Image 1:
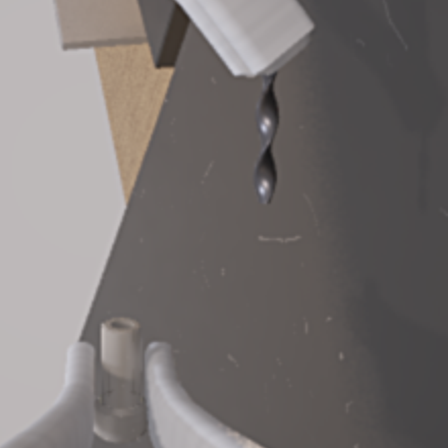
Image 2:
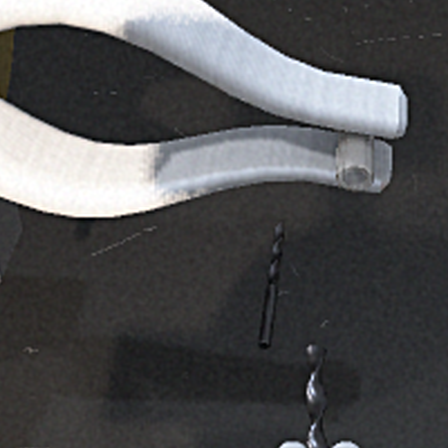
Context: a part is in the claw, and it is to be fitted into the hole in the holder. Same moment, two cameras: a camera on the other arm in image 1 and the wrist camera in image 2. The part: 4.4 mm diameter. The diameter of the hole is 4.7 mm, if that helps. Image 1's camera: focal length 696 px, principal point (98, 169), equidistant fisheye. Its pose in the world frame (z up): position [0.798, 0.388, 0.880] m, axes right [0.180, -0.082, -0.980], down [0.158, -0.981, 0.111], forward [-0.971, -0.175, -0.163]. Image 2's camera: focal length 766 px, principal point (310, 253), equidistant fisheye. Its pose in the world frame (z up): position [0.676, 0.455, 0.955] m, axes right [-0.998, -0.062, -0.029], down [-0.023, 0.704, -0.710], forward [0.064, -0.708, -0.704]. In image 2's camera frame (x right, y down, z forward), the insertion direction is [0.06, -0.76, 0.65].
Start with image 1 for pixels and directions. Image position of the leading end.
(263, 202)

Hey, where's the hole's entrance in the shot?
(121, 324)

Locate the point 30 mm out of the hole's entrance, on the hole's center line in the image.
(123, 169)

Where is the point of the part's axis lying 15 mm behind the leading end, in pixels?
(267, 119)

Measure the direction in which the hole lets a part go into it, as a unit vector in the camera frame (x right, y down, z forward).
[0.00, 0.99, 0.16]

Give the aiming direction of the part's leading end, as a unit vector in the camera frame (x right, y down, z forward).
[-0.03, 1.00, 0.08]

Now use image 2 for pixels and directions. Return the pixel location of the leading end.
(315, 348)

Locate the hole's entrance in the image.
(355, 179)

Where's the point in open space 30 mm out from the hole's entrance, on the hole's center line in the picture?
(351, 299)

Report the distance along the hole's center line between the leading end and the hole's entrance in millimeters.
24.4 mm

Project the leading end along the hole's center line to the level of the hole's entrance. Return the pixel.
(321, 257)

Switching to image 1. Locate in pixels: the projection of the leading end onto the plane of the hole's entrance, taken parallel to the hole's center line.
(256, 327)

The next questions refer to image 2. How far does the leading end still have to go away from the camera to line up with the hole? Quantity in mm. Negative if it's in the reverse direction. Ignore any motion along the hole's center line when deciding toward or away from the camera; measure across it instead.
-24.9

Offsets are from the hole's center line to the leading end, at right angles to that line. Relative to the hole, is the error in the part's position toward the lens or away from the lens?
Away from the lens

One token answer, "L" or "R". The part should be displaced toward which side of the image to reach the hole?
R

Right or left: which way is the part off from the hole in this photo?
It's off to the left.

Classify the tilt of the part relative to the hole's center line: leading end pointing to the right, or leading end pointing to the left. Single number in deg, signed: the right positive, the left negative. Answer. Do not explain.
-4

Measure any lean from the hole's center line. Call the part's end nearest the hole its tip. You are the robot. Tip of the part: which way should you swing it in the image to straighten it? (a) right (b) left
a
